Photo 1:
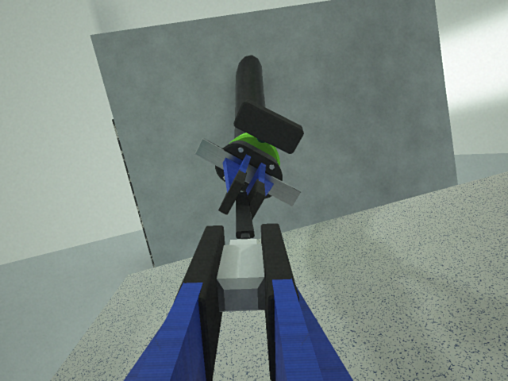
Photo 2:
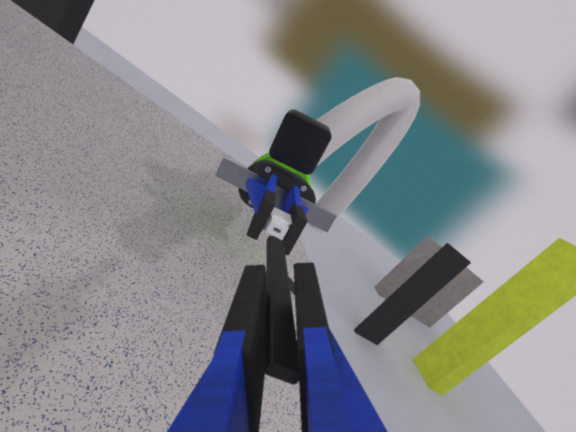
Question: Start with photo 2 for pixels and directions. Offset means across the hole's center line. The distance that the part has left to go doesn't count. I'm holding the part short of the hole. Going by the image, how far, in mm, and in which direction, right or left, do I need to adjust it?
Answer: 0.8 mm, right
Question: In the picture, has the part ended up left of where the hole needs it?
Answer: Yes
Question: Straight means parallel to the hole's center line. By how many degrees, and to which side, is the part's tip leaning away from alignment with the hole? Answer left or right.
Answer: 1.9 degrees, left
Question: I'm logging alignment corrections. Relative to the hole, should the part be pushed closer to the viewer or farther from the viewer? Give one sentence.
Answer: It should be pushed closer to the viewer.
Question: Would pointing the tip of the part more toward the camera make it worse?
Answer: Yes
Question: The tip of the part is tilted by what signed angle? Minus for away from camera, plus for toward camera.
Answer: +3.6°
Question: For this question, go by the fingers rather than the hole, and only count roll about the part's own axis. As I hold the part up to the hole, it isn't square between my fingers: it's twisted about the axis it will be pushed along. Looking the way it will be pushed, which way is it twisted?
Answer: Clockwise
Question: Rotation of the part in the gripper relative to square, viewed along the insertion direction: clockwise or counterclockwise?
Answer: Clockwise
